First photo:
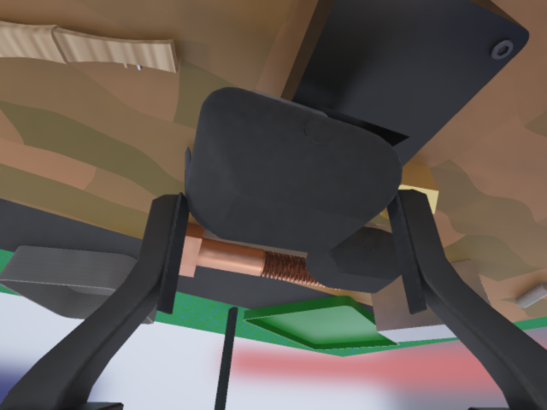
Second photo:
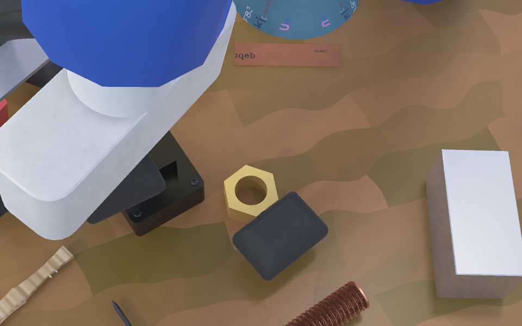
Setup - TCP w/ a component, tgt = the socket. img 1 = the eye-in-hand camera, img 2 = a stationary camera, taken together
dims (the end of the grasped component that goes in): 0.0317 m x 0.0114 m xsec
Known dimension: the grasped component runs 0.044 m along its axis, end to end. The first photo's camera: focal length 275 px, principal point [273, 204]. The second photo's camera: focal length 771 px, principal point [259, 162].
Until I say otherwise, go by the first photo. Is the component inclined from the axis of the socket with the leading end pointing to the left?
Yes
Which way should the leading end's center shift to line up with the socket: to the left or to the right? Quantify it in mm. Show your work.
Leading end at [284, 111], socket at [354, 137]
Gap along the axis ≈ 1.4 mm
Pushed straight in, it lands at [284, 109]
Its miss has a component of 66.6 px to the left
Scale that way ≈ 2.96 px/mm
Offset = 66.6 / 2.96 = 22.5 mm
=> 22.5 mm right
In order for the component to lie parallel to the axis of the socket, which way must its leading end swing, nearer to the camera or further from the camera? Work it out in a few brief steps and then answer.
If it were straight, the component would be seen about 34° from end-on
It's seen about 39° from end-on
Its rear end leans 39 - 34 = 5° further from the camera, so its leading end points nearer to the camera
=> Further
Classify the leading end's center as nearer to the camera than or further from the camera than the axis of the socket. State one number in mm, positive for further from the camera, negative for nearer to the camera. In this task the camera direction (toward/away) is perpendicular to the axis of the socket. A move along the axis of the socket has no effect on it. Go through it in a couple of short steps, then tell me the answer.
The first photo: leading end at [284, 111], socket at [354, 137]
The second photo: leading end at [116, 199], socket at [157, 182]
Let g be the gap along the axis, d the offset away from the first photo's camera, and s the offset to the right in the first photo
s ≈ -22.5 mm
In the first photo it looks -13.6 mm out along the axis: 0.65 g + 0.75 d + 0.13 s = -13.6
In the second photo it looks -6.3 mm out along the axis: 0.44 g - 0.57 d + 0.7 s = -6.3
Solving: g = 1.4 mm, d = -15.5 mm
=> -15.5
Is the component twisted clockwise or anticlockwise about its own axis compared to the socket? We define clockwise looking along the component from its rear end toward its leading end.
Clockwise
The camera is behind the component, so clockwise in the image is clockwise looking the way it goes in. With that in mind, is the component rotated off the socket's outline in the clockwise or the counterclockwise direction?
It's rotated off in the clockwise direction.
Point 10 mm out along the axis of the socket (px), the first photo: [358, 156]
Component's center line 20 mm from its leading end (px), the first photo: [286, 157]
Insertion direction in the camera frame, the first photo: [0.05, -0.79, 0.61]
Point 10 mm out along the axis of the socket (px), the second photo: [155, 175]
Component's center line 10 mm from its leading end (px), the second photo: [116, 193]
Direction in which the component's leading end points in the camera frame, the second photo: [-0.13, 0.44, 0.89]
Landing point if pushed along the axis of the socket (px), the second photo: [117, 200]
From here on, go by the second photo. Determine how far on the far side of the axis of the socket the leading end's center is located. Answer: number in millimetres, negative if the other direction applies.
-6.1
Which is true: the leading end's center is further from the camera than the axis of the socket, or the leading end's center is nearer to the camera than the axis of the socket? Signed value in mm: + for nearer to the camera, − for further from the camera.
6.1
